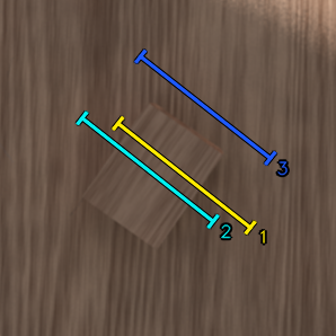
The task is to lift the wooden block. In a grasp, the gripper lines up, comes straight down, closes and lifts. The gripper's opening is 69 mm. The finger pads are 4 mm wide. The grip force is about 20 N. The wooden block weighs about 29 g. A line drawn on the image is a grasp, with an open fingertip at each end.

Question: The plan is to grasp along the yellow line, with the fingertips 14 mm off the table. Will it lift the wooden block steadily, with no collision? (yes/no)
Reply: yes
